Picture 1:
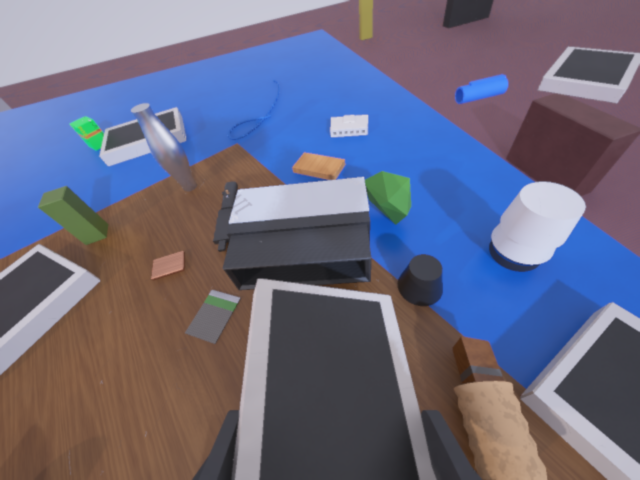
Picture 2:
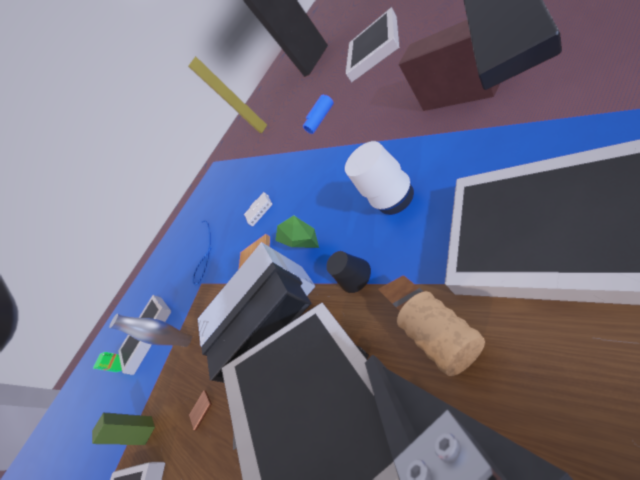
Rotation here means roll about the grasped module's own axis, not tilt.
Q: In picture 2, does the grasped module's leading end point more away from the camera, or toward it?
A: away
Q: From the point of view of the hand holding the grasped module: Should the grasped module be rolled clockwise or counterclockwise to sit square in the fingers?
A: counterclockwise
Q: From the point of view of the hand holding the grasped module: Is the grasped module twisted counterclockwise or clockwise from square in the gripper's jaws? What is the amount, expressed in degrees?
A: clockwise, 17 degrees
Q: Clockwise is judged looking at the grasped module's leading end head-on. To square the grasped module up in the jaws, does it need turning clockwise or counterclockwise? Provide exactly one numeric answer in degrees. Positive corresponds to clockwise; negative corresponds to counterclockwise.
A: 17
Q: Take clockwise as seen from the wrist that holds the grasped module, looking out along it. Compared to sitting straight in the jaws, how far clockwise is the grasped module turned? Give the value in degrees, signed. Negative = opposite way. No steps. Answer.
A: 17
